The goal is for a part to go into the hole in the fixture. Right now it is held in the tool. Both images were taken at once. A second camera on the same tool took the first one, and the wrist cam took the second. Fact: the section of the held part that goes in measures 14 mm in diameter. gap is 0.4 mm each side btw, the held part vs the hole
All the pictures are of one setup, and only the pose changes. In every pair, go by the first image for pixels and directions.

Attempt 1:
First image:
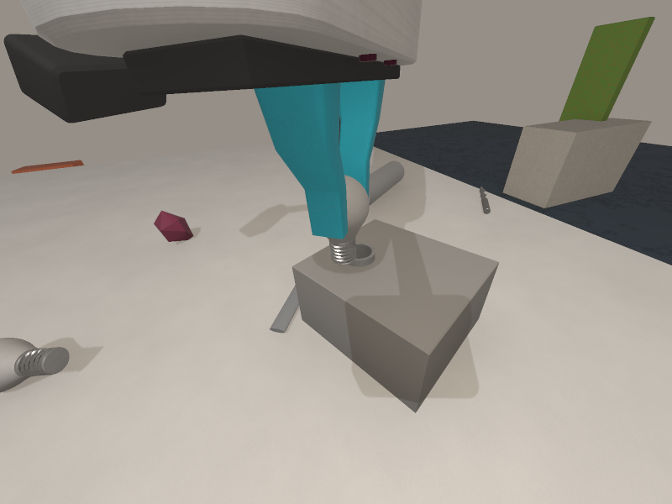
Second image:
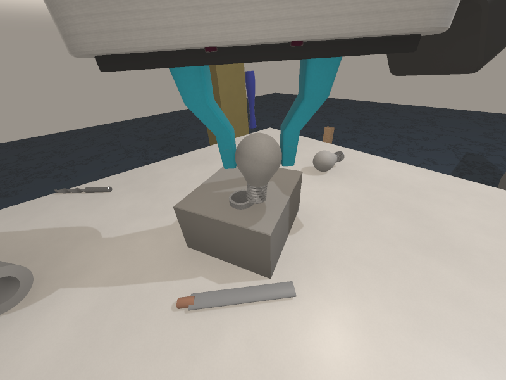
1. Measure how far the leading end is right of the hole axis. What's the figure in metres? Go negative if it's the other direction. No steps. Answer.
-0.008
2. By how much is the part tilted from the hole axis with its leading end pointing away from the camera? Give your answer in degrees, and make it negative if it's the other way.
5
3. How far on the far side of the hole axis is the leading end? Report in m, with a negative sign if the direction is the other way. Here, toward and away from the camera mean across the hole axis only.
-0.009
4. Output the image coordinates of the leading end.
[344, 257]
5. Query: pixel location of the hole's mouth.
[358, 251]
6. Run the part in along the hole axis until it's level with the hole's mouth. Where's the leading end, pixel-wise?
[344, 260]
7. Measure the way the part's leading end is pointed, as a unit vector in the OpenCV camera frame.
[0.09, 0.78, 0.61]

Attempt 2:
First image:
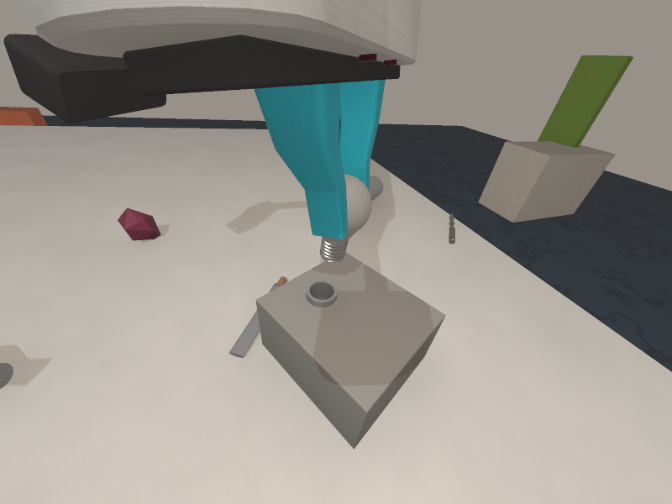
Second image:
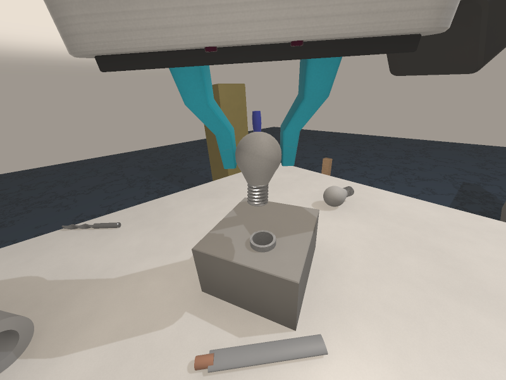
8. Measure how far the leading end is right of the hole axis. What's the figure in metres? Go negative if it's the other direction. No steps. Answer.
0.004
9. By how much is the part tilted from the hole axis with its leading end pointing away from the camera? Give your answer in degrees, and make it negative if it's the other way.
5
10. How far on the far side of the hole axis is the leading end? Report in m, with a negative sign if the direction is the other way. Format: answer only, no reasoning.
0.001
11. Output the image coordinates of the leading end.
[332, 254]
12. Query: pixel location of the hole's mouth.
[321, 290]
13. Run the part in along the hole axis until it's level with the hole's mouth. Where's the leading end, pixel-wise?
[328, 290]
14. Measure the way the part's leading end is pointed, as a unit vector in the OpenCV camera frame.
[-0.15, 0.74, 0.66]

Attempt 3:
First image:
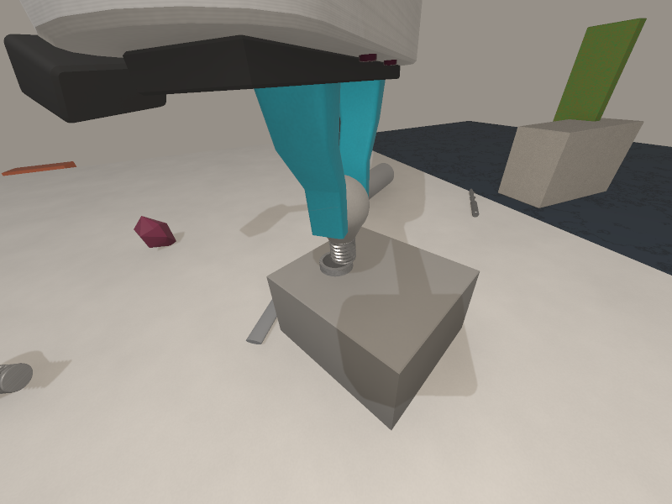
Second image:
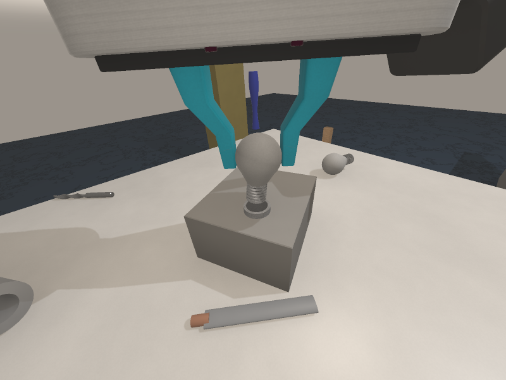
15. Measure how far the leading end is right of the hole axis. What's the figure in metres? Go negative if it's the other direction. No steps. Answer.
0.004
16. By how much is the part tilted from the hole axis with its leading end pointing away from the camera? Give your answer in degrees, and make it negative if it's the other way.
5
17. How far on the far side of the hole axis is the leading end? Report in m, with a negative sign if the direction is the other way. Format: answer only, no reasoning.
-0.001
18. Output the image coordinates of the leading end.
[343, 256]
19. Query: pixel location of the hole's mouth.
[336, 259]
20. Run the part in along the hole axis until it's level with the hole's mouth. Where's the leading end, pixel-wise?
[343, 260]
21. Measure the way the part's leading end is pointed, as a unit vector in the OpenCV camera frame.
[0.08, 0.78, 0.62]

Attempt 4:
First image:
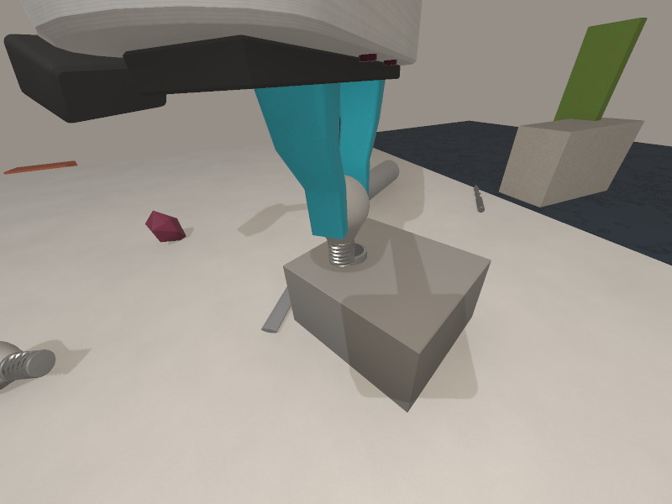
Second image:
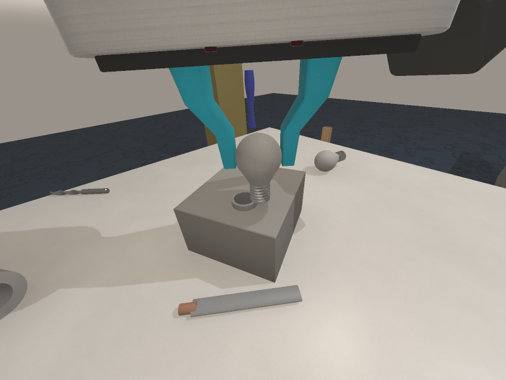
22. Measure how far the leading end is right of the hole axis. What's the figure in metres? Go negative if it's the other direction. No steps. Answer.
-0.005
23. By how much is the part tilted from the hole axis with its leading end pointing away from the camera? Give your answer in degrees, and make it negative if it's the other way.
0
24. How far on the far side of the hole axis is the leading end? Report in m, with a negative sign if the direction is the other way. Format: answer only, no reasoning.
-0.010
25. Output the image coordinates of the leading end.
[341, 260]
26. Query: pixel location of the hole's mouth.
[350, 249]
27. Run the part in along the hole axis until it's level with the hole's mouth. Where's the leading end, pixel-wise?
[341, 260]
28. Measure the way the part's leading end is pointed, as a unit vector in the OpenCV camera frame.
[0.05, 0.83, 0.55]

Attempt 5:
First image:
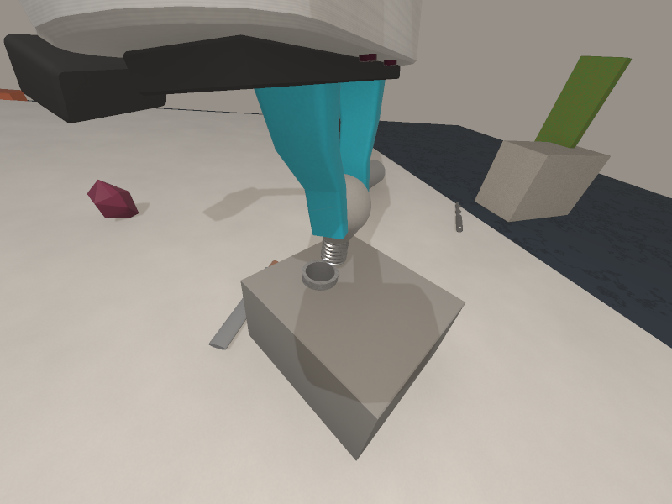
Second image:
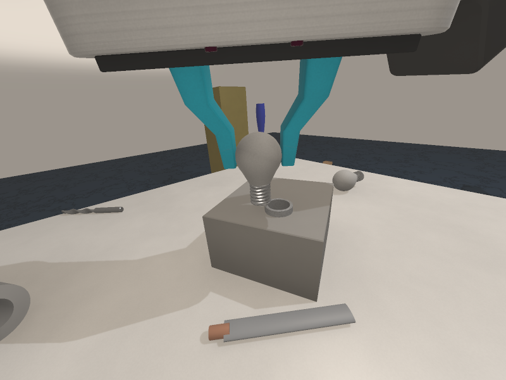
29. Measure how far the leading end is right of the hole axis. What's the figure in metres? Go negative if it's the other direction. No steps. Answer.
0.006
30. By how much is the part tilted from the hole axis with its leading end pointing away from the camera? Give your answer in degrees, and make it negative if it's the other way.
0
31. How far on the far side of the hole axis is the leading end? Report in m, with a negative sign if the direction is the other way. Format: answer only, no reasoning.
0.010
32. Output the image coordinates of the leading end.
[333, 257]
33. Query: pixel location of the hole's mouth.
[320, 271]
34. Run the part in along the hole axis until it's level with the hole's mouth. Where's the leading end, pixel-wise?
[333, 259]
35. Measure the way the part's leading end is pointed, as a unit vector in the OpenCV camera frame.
[-0.12, 0.80, 0.59]

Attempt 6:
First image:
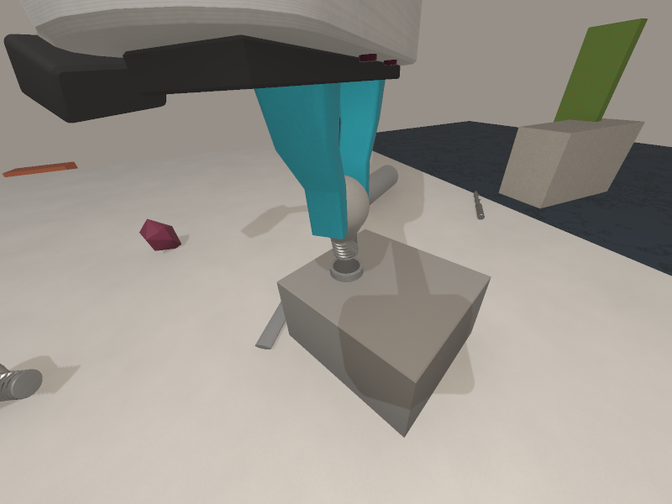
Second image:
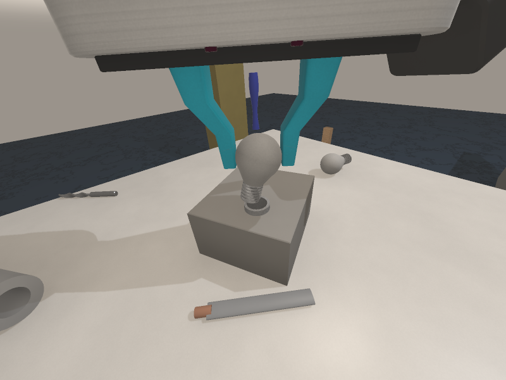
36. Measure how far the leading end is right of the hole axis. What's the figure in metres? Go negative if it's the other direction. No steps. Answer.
0.000
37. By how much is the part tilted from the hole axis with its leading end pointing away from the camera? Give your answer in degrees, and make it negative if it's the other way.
12
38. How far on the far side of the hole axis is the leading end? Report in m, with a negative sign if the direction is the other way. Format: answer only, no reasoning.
0.005
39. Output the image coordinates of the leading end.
[346, 252]
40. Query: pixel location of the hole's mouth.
[346, 265]
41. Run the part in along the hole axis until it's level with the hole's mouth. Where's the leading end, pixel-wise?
[346, 260]
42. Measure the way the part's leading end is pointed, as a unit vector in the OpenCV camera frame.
[0.13, 0.69, 0.71]
